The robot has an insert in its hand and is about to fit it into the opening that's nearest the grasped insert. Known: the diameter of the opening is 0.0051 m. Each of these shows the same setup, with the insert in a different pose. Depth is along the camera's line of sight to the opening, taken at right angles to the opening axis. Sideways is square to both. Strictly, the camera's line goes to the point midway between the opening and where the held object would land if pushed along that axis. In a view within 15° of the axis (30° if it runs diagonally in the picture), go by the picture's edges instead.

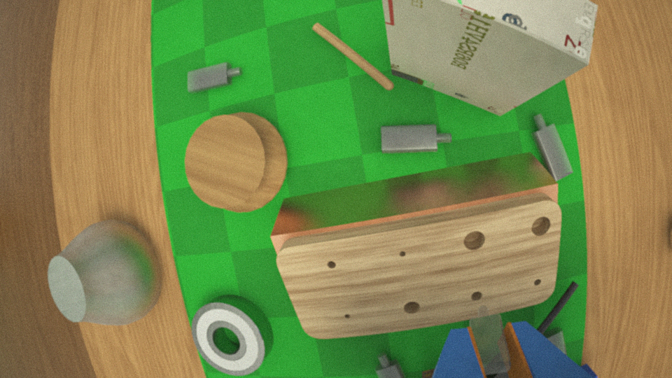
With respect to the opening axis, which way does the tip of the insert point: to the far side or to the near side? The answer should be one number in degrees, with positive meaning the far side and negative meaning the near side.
4

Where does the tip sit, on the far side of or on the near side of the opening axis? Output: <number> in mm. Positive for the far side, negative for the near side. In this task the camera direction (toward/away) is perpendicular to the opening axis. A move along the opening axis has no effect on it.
-1.7

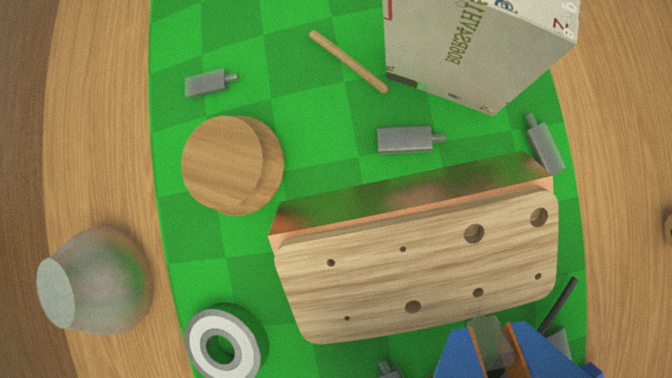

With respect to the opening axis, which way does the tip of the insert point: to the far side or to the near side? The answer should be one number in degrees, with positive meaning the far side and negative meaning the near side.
9

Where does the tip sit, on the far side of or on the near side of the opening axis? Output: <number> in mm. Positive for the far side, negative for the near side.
2.6

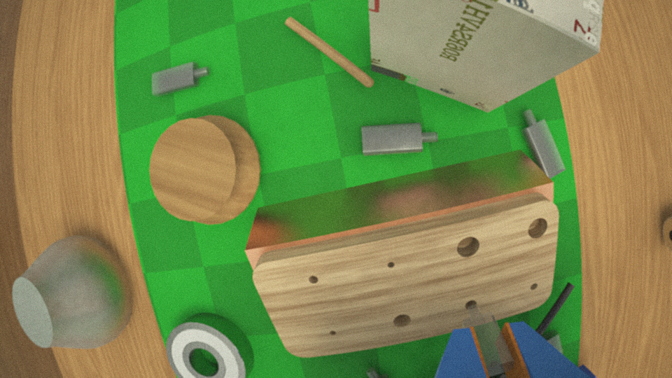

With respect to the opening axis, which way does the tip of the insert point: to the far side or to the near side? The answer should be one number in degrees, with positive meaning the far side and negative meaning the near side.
-2

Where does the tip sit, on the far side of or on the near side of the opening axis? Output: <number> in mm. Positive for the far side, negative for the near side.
0.2

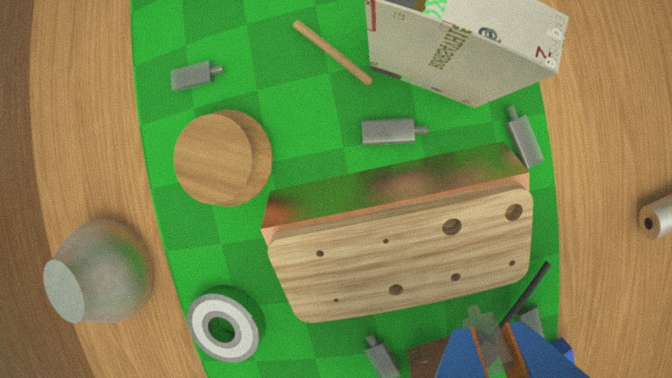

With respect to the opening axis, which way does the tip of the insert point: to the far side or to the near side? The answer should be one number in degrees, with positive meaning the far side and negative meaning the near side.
1

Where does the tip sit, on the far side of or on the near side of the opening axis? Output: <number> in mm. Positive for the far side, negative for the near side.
-5.0

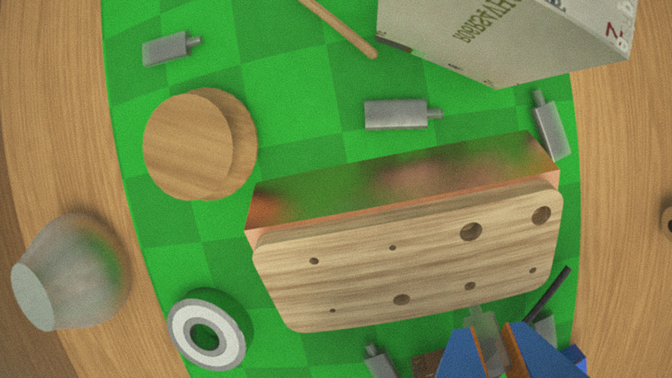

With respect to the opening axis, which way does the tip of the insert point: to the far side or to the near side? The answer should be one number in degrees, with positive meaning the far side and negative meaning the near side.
0

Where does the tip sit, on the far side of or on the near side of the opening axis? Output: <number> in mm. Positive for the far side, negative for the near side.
2.6

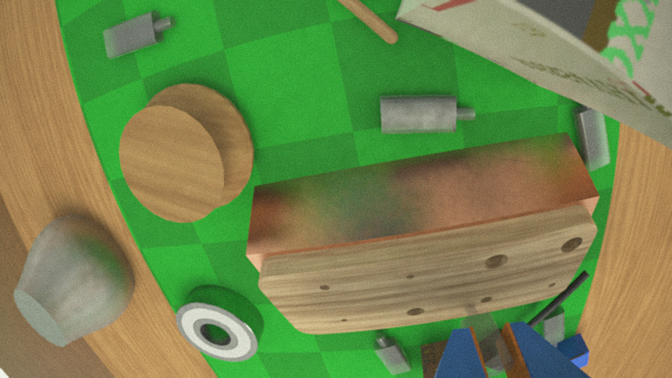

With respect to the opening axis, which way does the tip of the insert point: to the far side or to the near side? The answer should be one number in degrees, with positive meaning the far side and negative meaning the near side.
16

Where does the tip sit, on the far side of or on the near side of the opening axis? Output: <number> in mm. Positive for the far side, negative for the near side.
1.6

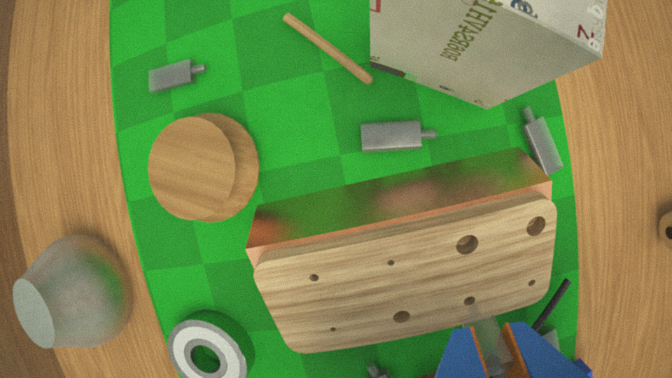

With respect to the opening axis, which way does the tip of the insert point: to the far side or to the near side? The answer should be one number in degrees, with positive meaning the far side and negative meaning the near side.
0

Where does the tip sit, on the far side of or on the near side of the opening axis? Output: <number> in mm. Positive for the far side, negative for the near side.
-0.1
